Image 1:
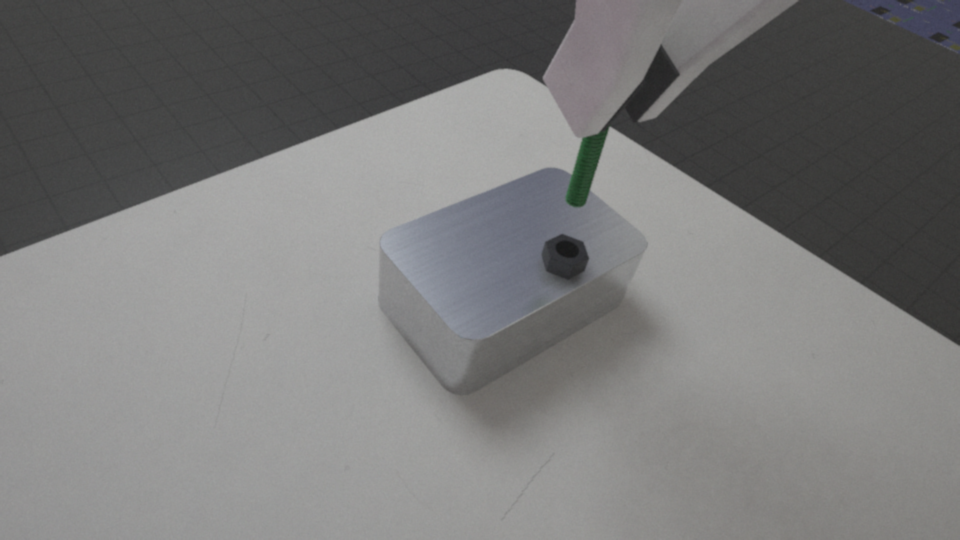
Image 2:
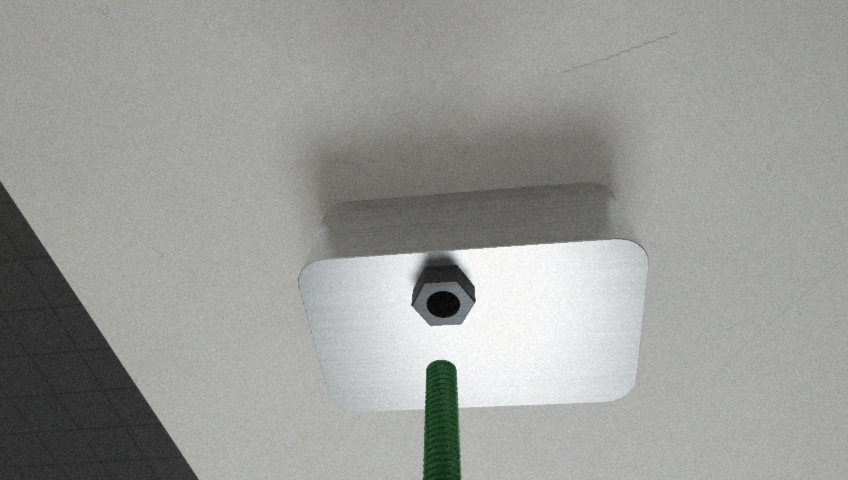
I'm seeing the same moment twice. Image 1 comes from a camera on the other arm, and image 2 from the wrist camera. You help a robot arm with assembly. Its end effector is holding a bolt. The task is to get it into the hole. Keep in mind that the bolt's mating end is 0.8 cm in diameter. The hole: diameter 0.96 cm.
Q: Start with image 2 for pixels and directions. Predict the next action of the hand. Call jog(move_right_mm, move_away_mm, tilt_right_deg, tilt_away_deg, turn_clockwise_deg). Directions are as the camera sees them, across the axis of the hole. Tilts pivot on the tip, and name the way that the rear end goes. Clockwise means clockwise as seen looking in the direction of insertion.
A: jog(0.0, -3.7, -1, 0, 0)
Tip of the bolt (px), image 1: [575, 201]
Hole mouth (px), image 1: [567, 249]
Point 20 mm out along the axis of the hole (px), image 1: [580, 210]
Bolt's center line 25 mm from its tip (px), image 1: [592, 144]
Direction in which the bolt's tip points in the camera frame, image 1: [-0.12, 0.67, 0.74]
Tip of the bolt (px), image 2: [441, 370]
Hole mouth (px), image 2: [443, 304]
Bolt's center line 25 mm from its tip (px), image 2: [442, 456]
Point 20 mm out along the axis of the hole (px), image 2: [442, 354]
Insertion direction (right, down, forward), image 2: [0.05, -0.50, 0.86]
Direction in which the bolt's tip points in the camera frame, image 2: [0.03, -0.50, 0.87]
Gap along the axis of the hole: 2.16 cm
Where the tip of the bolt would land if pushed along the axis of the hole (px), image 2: [442, 314]
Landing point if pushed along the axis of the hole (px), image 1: [561, 243]

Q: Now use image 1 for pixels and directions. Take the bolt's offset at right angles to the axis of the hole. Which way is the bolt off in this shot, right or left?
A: It's off to the left.
